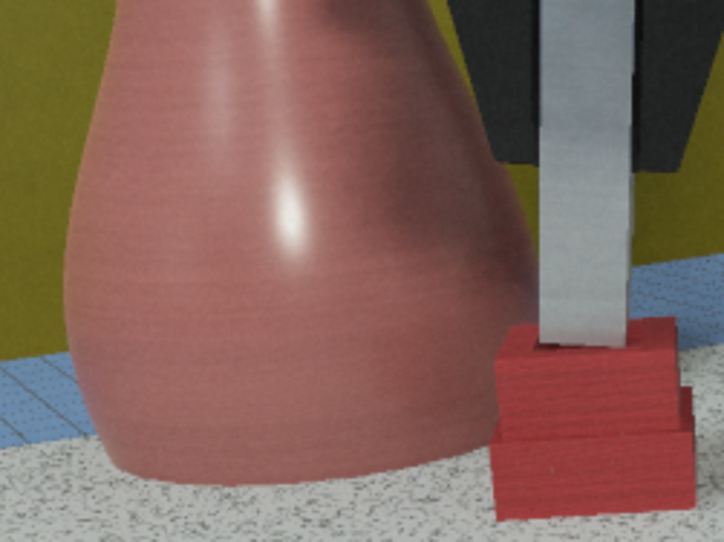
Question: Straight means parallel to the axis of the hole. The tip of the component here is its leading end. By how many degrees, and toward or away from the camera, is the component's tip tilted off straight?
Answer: 13 degrees, away from the camera.
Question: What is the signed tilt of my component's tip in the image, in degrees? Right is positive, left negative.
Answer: -5°
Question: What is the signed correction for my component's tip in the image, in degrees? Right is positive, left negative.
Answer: 5°
